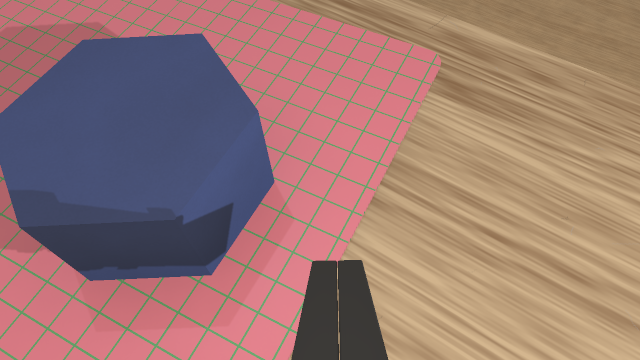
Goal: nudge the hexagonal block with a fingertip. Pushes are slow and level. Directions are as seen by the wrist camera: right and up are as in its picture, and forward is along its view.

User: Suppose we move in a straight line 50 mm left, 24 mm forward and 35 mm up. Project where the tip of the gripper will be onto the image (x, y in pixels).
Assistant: (178, 167)

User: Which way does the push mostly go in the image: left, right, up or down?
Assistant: left

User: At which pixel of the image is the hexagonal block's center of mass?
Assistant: (146, 156)

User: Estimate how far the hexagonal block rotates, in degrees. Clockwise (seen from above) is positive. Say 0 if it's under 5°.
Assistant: 0

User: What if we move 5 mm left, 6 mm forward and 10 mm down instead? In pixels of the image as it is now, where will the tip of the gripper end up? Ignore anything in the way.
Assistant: (318, 326)

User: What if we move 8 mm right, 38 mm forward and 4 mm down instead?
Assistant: (356, 280)
